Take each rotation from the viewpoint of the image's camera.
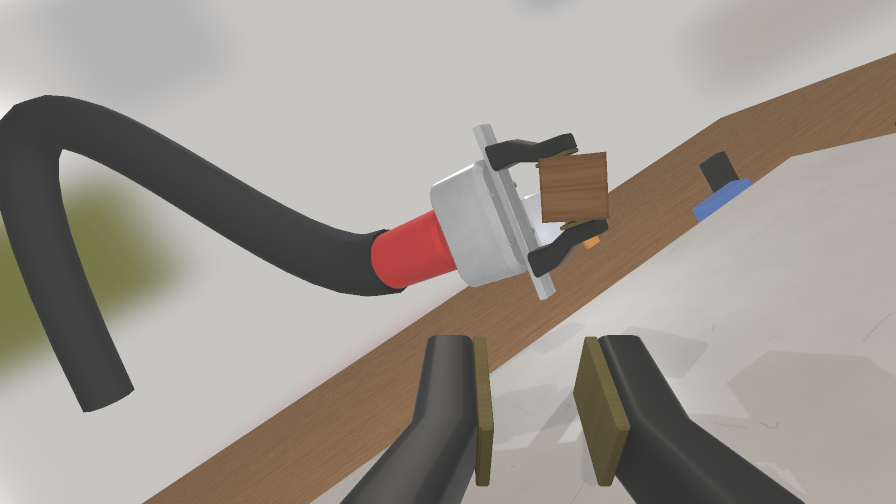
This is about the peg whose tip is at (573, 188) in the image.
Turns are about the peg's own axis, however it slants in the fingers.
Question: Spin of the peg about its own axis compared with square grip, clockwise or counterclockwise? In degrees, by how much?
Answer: clockwise, 18 deg
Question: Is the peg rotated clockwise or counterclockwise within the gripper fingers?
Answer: clockwise
